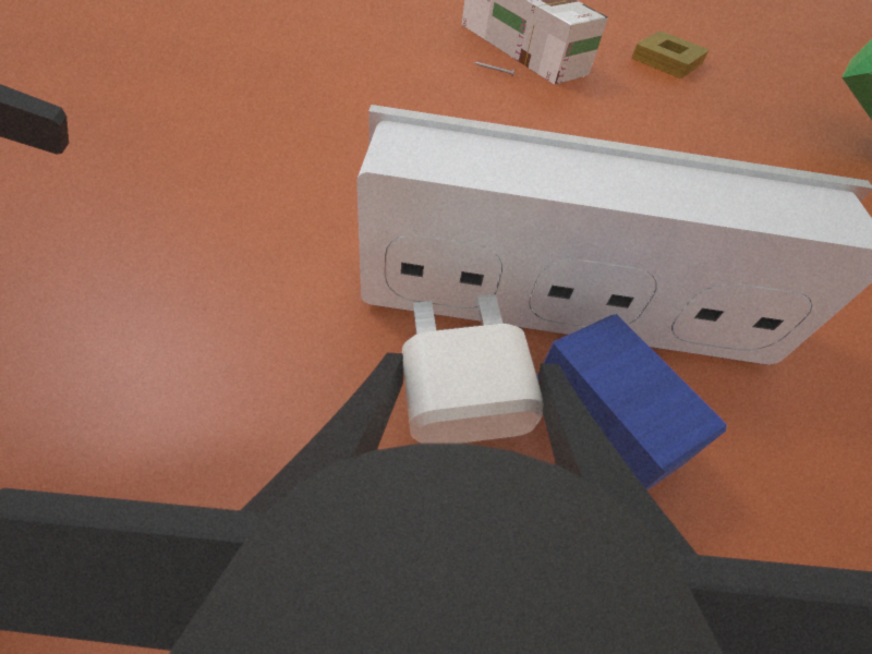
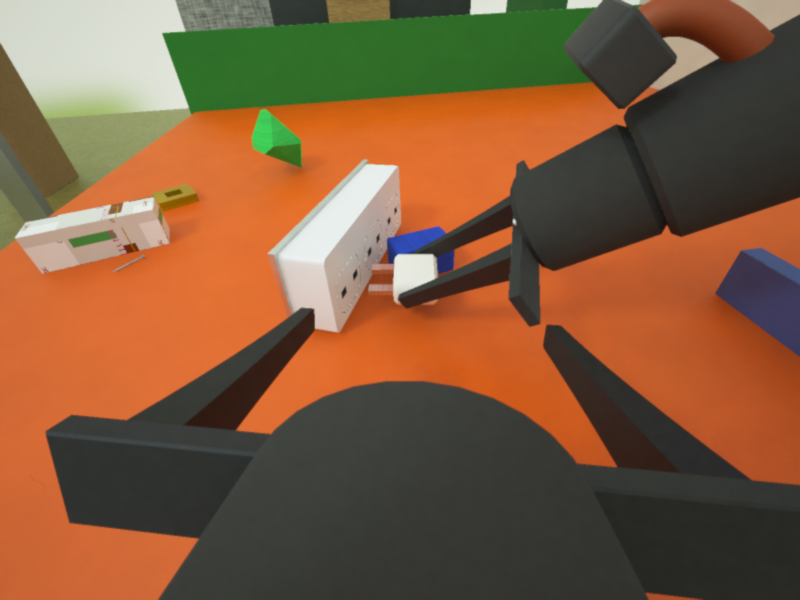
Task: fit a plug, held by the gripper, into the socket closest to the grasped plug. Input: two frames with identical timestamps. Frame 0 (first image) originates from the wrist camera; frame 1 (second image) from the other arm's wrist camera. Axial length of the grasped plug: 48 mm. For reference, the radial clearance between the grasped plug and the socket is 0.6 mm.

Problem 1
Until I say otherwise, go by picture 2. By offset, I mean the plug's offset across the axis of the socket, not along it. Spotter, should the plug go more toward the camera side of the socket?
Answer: Yes
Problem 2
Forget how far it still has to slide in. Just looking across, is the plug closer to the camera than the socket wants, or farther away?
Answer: farther away
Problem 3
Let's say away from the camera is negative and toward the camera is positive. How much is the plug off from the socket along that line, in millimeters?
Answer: -3.2 mm
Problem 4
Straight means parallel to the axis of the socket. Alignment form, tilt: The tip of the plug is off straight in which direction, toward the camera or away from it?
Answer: The tip is off straight by 12° toward the camera.
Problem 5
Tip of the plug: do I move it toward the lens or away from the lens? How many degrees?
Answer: Away from the lens, 12°
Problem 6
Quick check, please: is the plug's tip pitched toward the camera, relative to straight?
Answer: Yes
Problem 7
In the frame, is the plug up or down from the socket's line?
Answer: It's up from the line in the frame.
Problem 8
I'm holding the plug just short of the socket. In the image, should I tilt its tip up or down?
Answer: Up
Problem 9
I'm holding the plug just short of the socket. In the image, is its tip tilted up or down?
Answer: Down
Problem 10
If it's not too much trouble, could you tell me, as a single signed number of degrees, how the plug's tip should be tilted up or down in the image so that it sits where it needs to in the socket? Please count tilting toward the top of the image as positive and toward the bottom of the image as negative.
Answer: +7°
